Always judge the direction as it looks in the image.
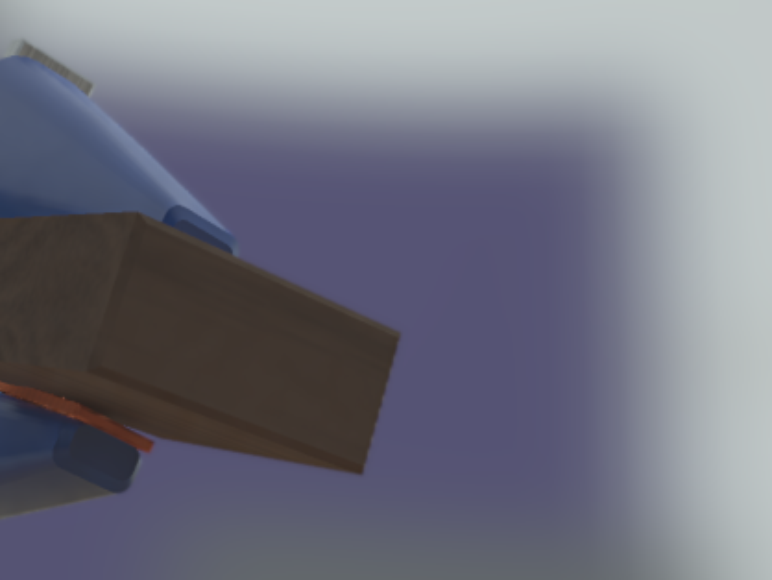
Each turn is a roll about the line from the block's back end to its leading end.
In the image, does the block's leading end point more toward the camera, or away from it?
toward

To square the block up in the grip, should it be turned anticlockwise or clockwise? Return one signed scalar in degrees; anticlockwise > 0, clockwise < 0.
-6
